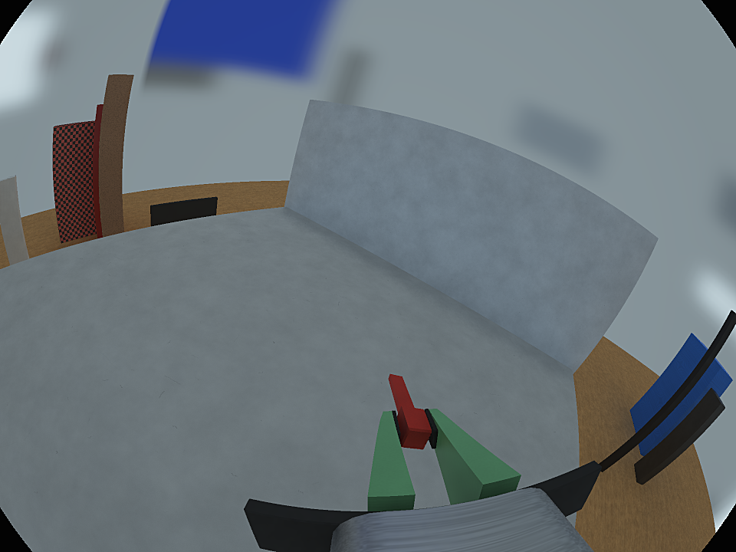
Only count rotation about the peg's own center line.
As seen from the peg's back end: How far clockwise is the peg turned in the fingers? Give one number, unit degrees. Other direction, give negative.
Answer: 16.6
